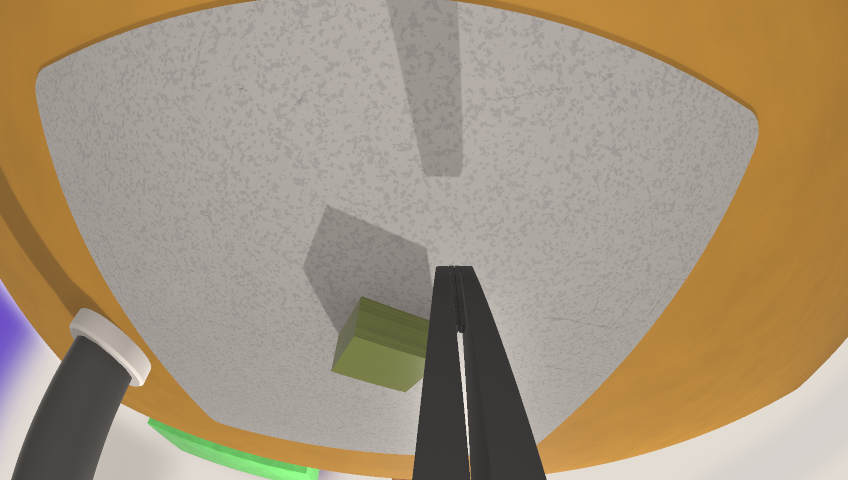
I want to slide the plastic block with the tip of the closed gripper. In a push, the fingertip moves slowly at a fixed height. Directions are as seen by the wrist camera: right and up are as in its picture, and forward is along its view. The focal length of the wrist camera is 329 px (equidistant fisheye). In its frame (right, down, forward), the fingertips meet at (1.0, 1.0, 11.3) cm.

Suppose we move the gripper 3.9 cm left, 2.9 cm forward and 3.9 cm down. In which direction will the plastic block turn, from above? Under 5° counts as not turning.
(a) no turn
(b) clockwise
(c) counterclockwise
c

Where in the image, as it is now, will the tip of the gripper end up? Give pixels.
(361, 347)
